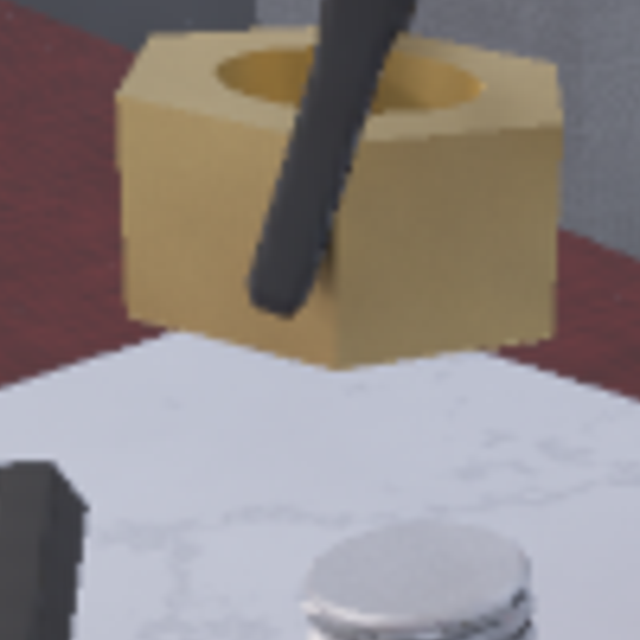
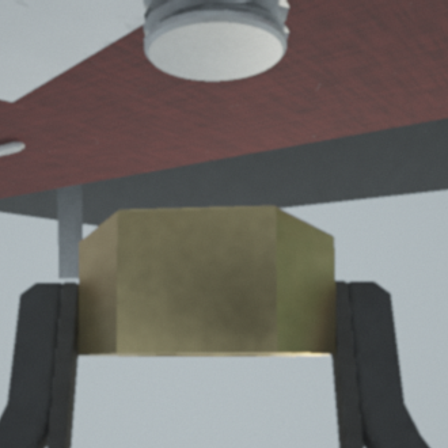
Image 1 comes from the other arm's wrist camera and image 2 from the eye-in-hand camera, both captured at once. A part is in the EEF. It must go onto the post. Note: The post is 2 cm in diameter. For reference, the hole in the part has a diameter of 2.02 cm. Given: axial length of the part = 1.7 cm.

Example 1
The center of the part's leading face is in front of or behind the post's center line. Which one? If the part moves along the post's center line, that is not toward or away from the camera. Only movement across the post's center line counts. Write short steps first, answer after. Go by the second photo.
The second photo: leading end at [204, 237], post at [215, 54]
The first photo: leading end at [349, 289], post at [416, 567]
Let g be the gap along the axis, d the offset away from the second photo's camera, and s the offset to the right in the second photo
s ≈ -1.5 mm
In the second photo it looks 23.7 mm out along the axis: 0.92 g + 0.39 d = 23.7
In the first photo it looks -3.0 mm across the axis (right is positive): -0.99 d - 0.12 s = -3.0
Solving: g = 24.4 mm, d = 3.2 mm
So: Behind
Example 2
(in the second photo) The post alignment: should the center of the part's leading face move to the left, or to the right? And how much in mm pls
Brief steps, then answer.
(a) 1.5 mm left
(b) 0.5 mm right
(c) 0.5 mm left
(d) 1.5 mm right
Leading end at [204, 237], post at [215, 54]
Gap along the axis ≈ 24.4 mm
Pushed straight on, it lands at [204, 64]
Its miss has a component of 11.1 px to the left
Scale that way ≈ 7.18 px/mm
Offset = 11.1 / 7.18 = 1.5 mm
So: d
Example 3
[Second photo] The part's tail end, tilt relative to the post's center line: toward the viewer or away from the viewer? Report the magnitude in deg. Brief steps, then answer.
If it were straight, the part would be seen about 84° from end-on
It's seen about 77° from end-on
Its tail end leans 84 - 77 = 7° toward the viewer, so its leading end points away from the viewer
So: Toward, 7 degrees
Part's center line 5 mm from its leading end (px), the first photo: [349, 229]
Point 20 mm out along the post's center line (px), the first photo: [393, 346]
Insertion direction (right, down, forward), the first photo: [0.01, 0.88, 0.48]
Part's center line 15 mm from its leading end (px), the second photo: [204, 341]
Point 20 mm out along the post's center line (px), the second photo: [215, 203]
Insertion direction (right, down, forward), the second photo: [0.00, -1.00, -0.05]
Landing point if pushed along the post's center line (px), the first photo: [380, 560]
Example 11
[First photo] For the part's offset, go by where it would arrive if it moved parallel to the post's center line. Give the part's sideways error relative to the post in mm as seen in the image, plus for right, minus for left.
-3.0 mm
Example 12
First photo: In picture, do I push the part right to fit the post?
Yes
